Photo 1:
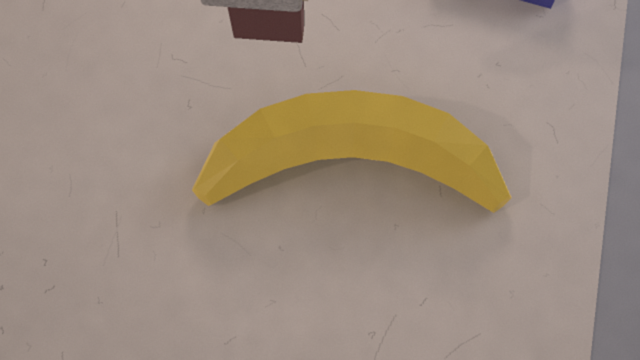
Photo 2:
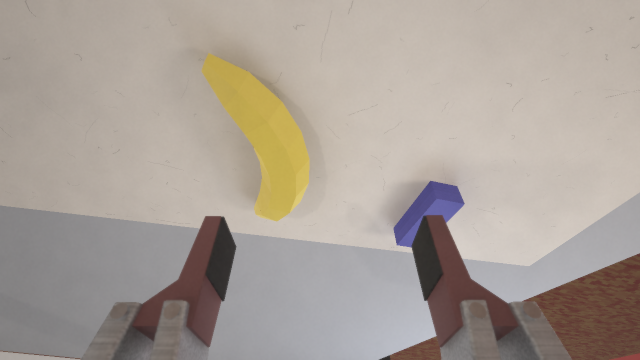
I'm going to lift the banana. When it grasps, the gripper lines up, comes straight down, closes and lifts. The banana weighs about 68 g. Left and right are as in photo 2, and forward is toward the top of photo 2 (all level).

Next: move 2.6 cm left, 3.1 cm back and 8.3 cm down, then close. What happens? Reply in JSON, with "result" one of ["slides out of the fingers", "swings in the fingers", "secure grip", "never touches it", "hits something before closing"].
{"result": "secure grip"}

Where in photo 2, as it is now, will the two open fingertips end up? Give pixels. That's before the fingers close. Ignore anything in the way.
(228, 153) and (339, 152)

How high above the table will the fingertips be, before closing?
0.5 cm
